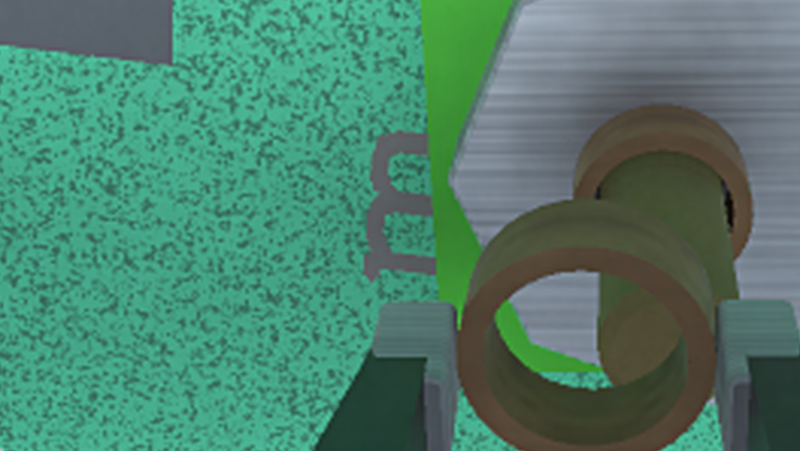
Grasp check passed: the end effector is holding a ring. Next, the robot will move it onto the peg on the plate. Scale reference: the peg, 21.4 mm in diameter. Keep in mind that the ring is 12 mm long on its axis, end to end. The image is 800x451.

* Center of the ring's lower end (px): (589, 307)
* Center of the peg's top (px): (672, 354)
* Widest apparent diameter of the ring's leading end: 245 px
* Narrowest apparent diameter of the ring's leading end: 210 px
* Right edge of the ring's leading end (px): (713, 306)
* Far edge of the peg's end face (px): (673, 405)
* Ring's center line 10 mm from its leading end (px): (586, 350)
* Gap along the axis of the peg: 18.5 mm
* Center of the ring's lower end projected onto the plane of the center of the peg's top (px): (591, 237)
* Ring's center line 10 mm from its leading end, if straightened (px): (588, 350)
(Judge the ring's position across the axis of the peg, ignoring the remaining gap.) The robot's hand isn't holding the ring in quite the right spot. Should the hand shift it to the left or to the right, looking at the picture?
It should shift it to the right.
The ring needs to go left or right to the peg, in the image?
Right
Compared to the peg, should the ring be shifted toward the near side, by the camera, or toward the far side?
Toward the far side, 19.0 mm.
